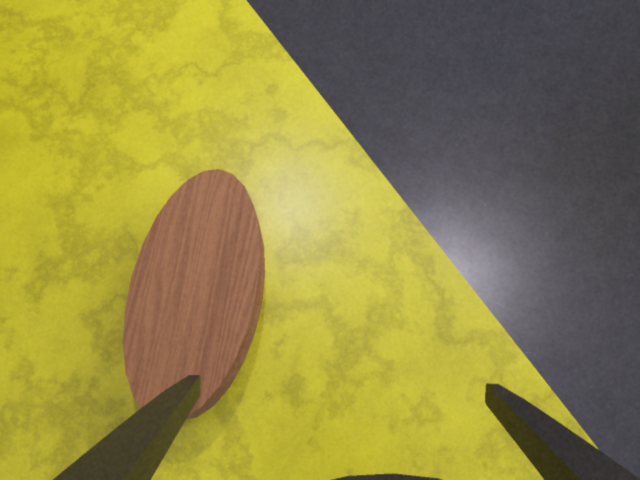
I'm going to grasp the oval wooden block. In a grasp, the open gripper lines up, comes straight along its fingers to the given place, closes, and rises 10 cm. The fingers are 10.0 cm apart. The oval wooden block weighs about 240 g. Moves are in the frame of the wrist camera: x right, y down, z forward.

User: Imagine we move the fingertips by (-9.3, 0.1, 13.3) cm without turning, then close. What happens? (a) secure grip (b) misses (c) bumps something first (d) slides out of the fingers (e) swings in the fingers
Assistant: a
